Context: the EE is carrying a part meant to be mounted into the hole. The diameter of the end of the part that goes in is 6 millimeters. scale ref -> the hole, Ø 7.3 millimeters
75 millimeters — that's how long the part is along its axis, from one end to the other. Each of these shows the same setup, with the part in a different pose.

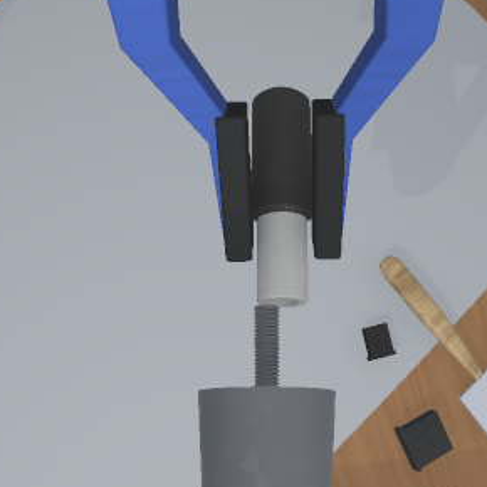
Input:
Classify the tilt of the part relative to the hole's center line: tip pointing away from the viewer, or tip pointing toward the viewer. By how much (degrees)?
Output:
Away, 1 deg
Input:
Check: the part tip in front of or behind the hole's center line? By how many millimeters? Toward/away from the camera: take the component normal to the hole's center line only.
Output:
In front, 2.9 mm
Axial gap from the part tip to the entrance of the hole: 1.6 mm

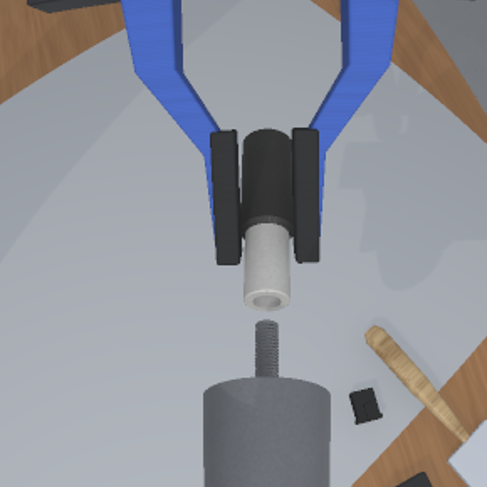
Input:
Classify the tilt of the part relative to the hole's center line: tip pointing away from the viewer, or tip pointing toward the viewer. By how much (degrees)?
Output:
0 deg
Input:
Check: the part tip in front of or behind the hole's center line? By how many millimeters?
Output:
0.0 mm
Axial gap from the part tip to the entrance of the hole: 6.4 mm

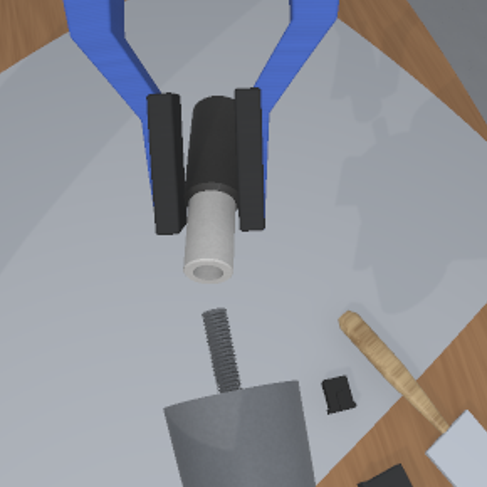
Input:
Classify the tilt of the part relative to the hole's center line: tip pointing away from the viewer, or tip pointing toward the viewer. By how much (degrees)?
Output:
Toward, 14 deg
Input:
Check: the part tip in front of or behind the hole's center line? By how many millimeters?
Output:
In front, 3.0 mm
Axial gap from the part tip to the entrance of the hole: 11.7 mm

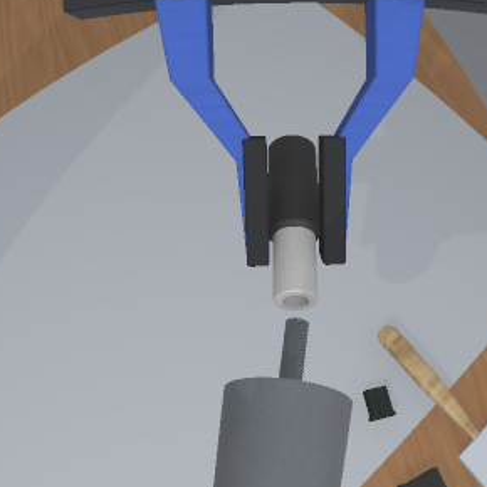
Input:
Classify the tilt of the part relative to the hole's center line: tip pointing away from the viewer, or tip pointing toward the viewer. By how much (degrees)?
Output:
Toward, 2 deg
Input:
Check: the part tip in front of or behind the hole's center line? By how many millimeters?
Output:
In front, 8.7 mm
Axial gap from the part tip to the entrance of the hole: 10.1 mm

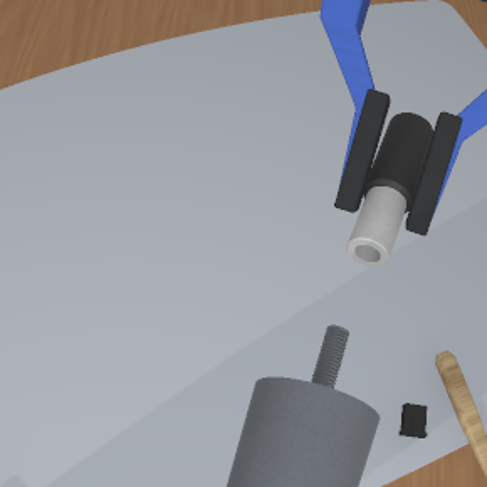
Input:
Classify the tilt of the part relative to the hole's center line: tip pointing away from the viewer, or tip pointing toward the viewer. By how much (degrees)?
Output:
Toward, 6 deg
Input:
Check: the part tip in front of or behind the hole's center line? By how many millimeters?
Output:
In front, 1.2 mm
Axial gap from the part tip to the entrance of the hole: 25.9 mm

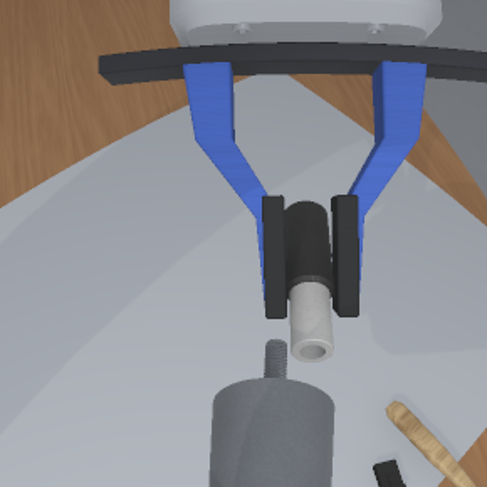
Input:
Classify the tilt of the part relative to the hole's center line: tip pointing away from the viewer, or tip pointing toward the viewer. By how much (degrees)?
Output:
0 deg
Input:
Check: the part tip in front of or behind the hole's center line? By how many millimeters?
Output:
In front, 5.8 mm
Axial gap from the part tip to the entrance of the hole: 0.9 mm

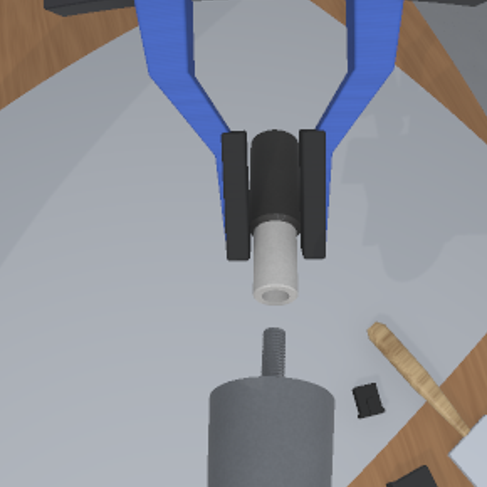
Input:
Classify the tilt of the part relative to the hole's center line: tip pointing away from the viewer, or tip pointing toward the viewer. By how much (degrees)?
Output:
Away, 5 deg
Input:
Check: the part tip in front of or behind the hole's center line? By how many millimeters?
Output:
0.0 mm
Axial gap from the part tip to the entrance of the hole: 10.5 mm

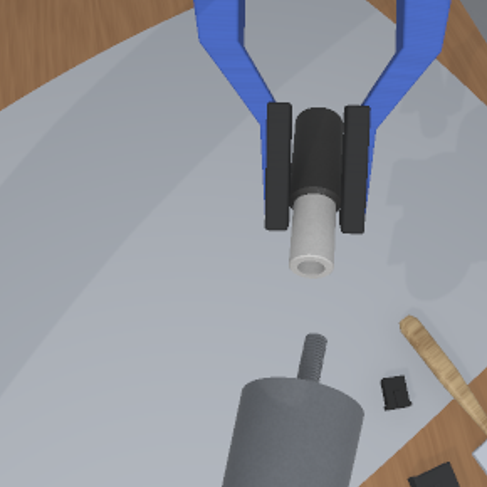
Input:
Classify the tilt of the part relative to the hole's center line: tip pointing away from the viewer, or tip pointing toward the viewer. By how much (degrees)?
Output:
Away, 6 deg
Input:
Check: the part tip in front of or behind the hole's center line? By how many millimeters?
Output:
Behind, 5.2 mm
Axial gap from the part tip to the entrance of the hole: 18.1 mm
